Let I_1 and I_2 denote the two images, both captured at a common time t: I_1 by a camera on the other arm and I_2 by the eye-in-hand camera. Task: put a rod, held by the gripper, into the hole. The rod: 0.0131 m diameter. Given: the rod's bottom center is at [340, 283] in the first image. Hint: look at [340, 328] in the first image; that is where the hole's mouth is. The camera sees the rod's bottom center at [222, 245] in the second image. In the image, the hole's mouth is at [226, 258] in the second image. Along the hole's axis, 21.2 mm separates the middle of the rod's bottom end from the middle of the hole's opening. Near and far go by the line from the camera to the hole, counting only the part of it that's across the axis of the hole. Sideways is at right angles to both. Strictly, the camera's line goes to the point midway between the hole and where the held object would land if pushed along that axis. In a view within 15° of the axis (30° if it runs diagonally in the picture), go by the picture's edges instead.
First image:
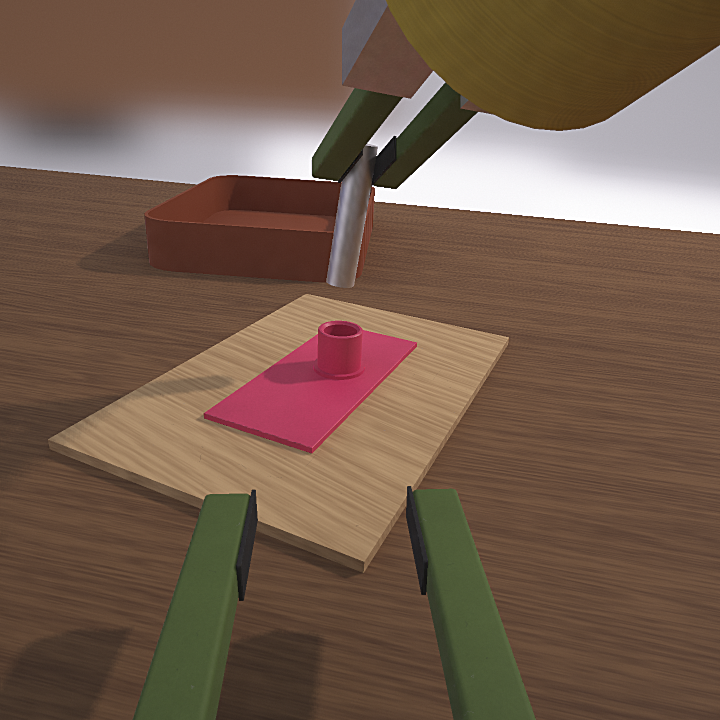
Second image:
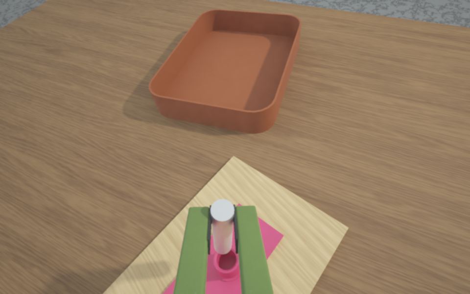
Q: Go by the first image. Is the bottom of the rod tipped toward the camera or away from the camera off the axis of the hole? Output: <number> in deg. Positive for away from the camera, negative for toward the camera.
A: -2
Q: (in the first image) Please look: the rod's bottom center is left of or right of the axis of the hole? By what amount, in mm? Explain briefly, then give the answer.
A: Bottom at [340, 283], hole at [340, 328]
Gap along the axis ≈ 21.2 mm
Pushed straight in, it lands at [338, 325]
Its miss has a component of 2.2 px left
Scale that way ≈ 2.09 px/mm
Offset = 2.2 / 2.09 = 1.1 mm
So: Left, 1.1 mm
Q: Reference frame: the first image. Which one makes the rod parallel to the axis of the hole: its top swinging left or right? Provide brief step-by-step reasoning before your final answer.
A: Bottom at [340, 283]
50 mm back along its center line: [358, 173]
If it were straight, that would be at [344, 172]
The difference has a component of 13.7 px right
At about 2.32 px/mm, that's 13.7 / 2.32 = 5.9 mm
Its top leans asin(5.9 / 50) = 7° that way, so its bottom points left
So: Left
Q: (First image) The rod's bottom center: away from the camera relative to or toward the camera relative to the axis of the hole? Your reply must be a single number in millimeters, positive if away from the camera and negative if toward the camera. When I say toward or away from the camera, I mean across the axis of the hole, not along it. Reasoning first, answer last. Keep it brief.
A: The first image: bottom at [340, 283], hole at [340, 328]
The second image: bottom at [222, 245], hole at [226, 258]
Let g be the gap along the axis, d the offset away from the first image's camera, and s the offset to the right in the first image
s ≈ -1.1 mm
In the first image it looks 21.1 mm out along the axis: 0.92 g + 0.39 d = 21.1
In the second image it looks 9.6 mm out along the axis: 0.28 g + 0.75 d - 0.6 s = 9.6
Solving: g = 21.2 mm, d = 4.0 mm
So: +4.0
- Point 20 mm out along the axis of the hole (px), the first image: [342, 288]
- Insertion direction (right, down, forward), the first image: [-0.05, 0.90, 0.43]
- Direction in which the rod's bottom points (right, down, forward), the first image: [-0.17, 0.90, 0.40]
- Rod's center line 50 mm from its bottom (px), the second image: [222, 218]
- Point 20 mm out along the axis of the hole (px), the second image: [223, 251]
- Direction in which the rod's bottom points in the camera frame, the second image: [-0.03, 0.60, 0.80]
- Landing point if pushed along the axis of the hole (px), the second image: [226, 253]
